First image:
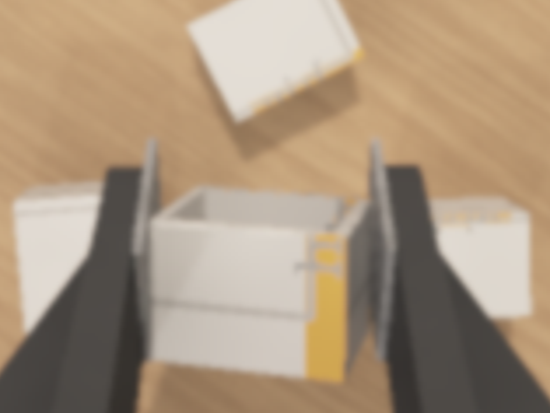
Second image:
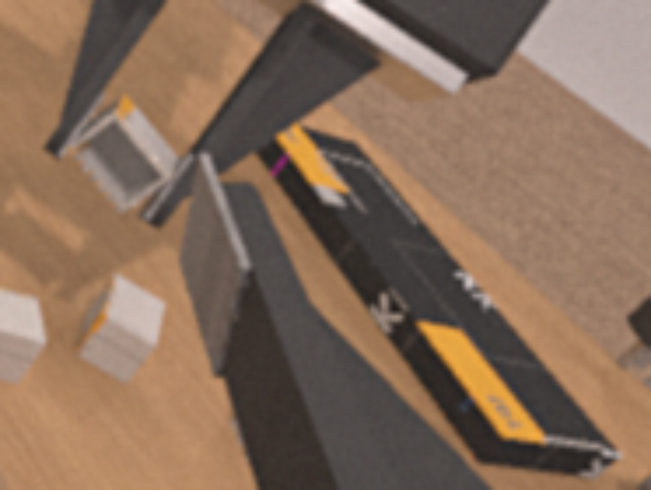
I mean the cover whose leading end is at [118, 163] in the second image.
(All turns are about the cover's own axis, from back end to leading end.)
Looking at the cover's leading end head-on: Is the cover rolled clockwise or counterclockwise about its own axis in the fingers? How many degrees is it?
16 degrees clockwise

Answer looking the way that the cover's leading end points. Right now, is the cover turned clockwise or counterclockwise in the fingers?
counterclockwise

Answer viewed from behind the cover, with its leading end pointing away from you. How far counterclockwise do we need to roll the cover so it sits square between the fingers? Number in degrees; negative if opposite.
-16

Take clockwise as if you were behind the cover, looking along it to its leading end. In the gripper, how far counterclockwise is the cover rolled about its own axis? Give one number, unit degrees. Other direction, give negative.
+16
